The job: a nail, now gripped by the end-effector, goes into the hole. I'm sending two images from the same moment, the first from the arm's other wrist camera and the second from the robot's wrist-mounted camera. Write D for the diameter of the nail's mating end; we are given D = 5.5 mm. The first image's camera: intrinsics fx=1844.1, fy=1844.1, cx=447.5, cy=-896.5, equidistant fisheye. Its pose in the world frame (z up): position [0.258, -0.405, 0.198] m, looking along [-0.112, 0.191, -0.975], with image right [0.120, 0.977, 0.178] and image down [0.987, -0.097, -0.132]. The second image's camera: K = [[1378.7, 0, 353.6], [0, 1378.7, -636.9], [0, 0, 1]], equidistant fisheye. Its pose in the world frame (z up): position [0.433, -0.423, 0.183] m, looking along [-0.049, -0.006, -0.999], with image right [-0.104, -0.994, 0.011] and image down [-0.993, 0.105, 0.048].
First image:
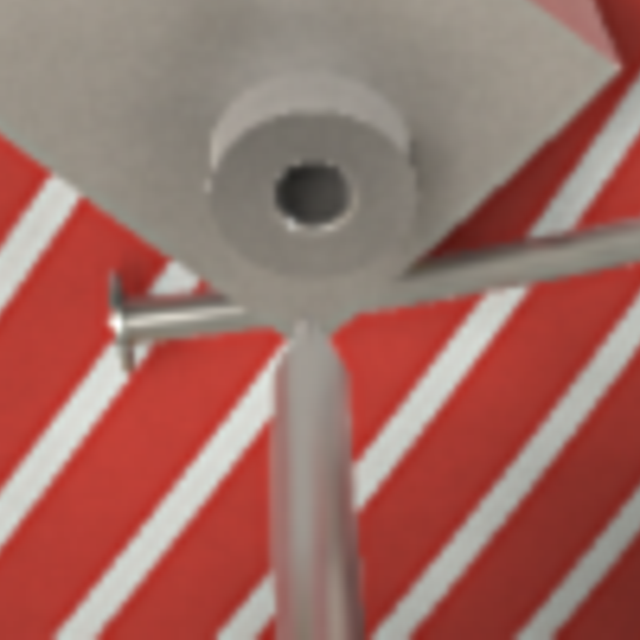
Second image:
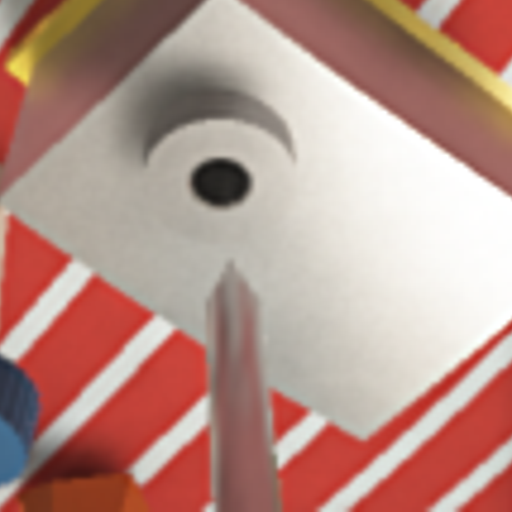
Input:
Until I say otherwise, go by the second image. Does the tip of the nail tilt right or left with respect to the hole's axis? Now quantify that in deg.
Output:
left, 0.8 degrees
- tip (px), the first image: [308, 316]
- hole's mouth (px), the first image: [313, 197]
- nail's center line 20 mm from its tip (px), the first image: [313, 473]
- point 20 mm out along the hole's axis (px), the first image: [321, 324]
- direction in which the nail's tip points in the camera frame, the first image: [-0.08, 0.03, 1.00]
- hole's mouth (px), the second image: [220, 184]
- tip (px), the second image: [230, 263]
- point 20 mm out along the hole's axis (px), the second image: [222, 279]
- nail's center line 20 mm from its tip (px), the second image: [237, 376]
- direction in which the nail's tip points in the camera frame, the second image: [-0.11, 0.05, 0.99]
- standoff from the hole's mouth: 18 mm
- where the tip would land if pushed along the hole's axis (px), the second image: [228, 179]
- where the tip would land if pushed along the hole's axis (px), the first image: [303, 204]
